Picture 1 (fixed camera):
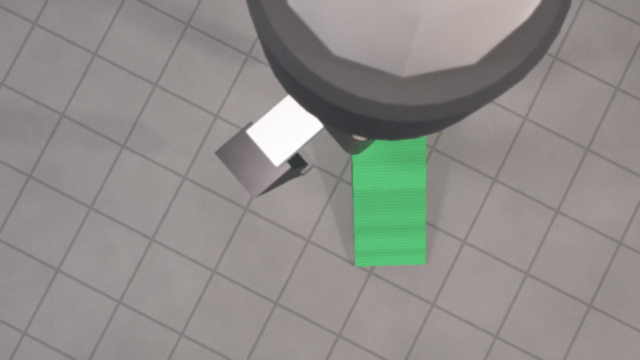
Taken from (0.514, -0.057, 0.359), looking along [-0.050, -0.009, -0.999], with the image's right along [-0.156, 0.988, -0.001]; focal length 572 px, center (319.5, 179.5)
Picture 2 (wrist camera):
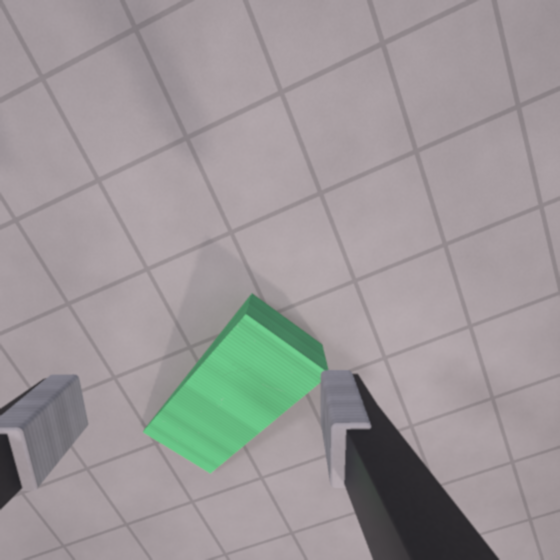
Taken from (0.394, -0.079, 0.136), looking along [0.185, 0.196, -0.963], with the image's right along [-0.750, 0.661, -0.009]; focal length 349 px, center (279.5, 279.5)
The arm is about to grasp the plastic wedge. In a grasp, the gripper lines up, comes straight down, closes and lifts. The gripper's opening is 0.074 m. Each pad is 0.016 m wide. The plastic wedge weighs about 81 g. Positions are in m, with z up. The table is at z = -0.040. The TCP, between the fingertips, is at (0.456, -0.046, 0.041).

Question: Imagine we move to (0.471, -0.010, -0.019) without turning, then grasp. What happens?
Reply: It slips out of the fingers as they lift.
